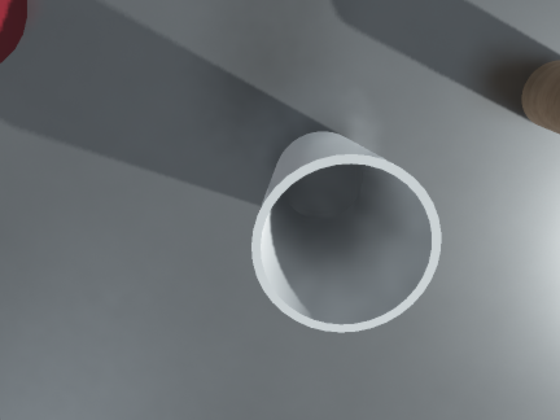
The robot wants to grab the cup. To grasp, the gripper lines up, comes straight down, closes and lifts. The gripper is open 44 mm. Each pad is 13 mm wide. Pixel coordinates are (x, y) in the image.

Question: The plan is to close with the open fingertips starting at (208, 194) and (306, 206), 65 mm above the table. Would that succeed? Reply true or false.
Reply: true
